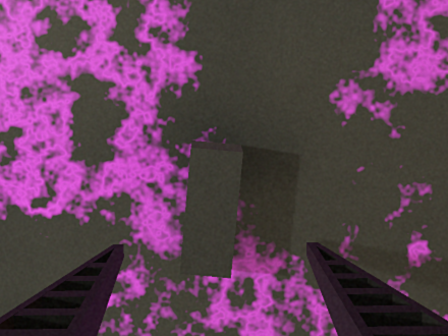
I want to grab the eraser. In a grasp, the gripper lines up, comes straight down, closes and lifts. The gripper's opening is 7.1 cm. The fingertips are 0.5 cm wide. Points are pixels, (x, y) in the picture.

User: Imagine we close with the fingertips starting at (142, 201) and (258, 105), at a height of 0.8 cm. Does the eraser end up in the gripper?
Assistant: No.
